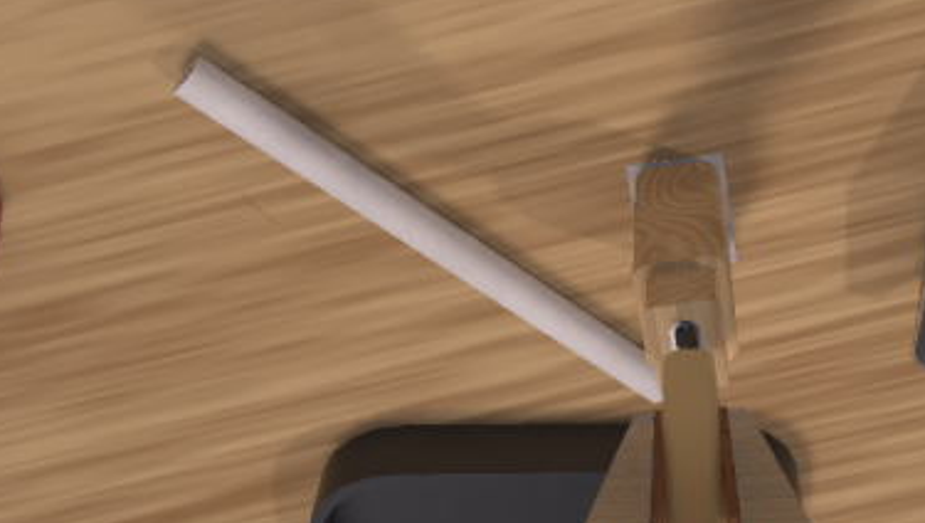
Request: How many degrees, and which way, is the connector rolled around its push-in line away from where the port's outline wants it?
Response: 5° clockwise.
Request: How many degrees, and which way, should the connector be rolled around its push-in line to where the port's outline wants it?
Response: 5° counterclockwise.
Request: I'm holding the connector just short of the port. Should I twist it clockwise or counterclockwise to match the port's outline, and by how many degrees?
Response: Counterclockwise, 5 degrees.
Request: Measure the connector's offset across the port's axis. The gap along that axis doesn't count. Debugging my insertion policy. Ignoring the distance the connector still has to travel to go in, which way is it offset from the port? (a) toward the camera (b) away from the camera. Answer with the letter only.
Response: a
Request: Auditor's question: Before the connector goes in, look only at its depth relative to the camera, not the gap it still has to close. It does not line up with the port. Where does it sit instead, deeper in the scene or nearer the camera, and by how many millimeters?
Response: Nearer the camera, 0.7 mm
